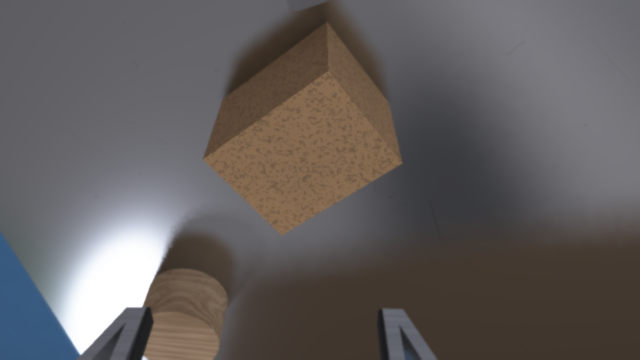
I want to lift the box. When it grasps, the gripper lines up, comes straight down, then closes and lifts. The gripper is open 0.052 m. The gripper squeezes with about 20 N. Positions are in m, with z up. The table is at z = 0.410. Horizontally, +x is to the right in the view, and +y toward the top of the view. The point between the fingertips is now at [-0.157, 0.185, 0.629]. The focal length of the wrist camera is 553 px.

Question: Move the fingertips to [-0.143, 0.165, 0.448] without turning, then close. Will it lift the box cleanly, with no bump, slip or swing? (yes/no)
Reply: no

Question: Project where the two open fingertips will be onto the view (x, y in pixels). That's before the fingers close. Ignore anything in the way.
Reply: [271, 73] and [371, 74]
